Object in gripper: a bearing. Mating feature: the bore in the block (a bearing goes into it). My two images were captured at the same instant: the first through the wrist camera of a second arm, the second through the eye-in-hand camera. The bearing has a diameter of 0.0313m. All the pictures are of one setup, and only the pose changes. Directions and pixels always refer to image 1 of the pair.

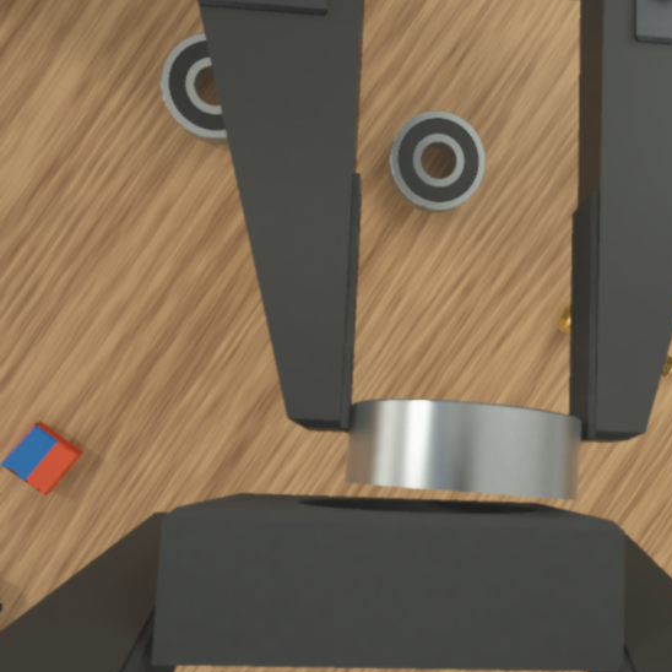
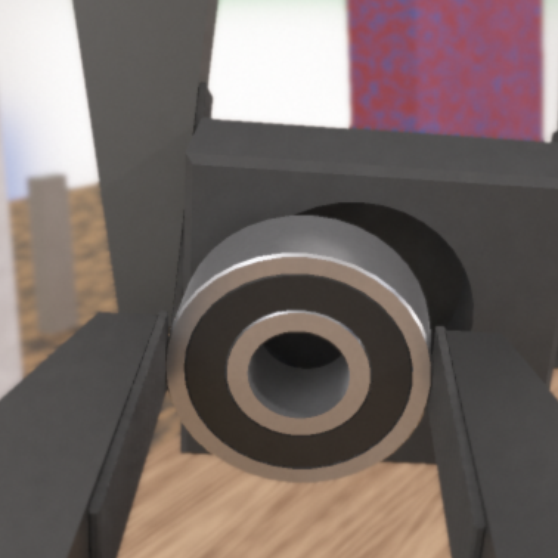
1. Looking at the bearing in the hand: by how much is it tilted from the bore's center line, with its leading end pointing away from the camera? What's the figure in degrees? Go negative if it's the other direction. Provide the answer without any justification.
-2
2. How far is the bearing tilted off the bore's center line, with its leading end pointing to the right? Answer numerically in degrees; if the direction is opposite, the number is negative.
-2
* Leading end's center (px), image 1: (460, 491)
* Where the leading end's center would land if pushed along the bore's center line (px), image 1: (459, 506)

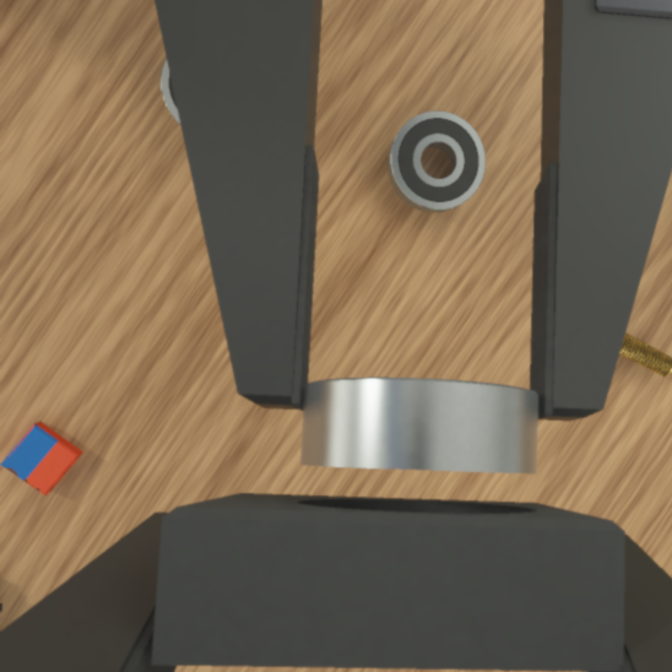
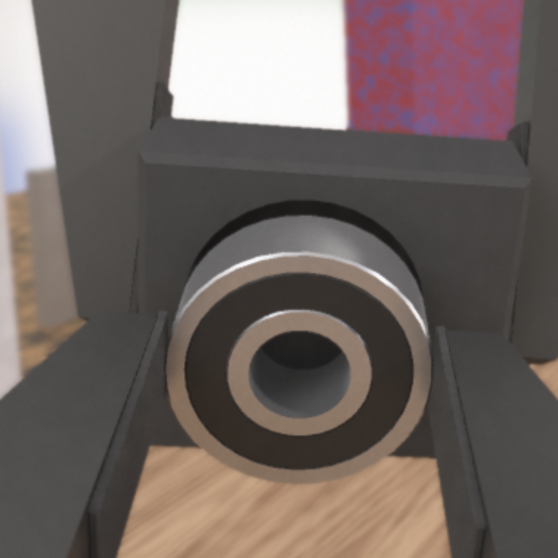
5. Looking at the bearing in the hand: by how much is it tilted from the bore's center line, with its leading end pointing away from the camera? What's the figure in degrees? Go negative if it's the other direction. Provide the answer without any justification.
0
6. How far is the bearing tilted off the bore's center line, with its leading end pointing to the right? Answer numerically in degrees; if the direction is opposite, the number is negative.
0
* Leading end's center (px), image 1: (418, 469)
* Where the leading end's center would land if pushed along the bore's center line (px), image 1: (417, 505)
